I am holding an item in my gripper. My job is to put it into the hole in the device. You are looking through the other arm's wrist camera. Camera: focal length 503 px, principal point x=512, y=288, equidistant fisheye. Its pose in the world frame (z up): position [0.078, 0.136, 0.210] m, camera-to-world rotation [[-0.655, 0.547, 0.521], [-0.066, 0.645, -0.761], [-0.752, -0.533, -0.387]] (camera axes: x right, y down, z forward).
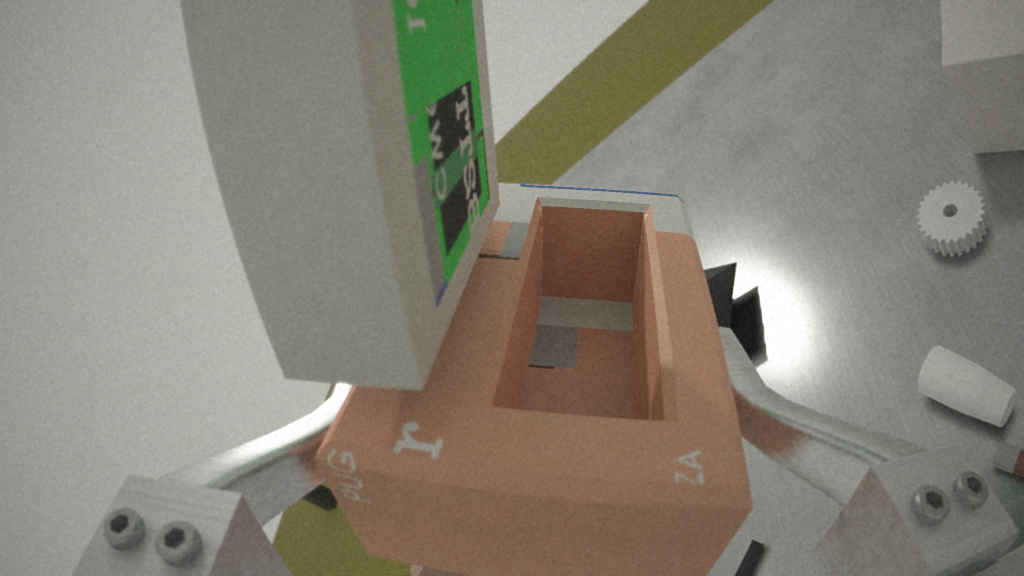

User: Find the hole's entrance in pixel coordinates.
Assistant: x=589, y=277
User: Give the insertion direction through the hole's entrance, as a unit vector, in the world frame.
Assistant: [0.73, 0.08, -0.68]
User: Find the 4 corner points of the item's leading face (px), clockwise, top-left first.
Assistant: x=417, y=211, x=496, y=208, x=419, y=390, x=294, y=379
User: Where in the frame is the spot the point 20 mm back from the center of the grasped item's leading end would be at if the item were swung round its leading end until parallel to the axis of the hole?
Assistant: x=398, y=142
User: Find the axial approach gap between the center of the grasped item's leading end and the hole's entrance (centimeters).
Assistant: 0.5
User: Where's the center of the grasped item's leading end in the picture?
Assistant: x=417, y=273
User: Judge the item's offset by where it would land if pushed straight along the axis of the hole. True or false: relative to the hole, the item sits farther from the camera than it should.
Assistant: False
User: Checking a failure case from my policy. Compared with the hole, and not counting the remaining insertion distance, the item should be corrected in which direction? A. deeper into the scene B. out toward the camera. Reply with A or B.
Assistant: A
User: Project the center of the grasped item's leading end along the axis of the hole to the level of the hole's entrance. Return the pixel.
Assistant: x=422, y=301
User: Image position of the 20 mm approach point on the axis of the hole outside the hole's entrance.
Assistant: x=595, y=158
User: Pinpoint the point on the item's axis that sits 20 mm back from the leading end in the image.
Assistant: x=394, y=139
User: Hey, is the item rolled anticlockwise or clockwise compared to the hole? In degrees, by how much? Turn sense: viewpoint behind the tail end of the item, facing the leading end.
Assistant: 1.9° anticlockwise
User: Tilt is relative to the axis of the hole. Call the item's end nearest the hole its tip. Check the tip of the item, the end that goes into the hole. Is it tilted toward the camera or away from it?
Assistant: Toward the camera
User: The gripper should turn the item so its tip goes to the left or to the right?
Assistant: So the tip goes to the left.
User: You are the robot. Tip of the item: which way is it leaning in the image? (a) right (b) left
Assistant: a
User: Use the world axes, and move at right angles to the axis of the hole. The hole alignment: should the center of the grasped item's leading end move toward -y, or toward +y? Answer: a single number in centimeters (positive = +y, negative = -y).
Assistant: -0.7
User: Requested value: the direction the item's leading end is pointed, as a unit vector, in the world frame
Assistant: [0.69, 0.16, -0.71]
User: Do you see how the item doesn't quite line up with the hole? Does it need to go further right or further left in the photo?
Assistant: It needs to go further right.
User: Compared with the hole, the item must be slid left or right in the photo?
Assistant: Right
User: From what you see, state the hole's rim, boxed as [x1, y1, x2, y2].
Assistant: [490, 200, 666, 413]
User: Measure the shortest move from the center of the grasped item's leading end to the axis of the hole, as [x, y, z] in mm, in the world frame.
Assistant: [-16.9, -7.4, -19.1]
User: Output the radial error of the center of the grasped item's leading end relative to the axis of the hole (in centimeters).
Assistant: 2.7
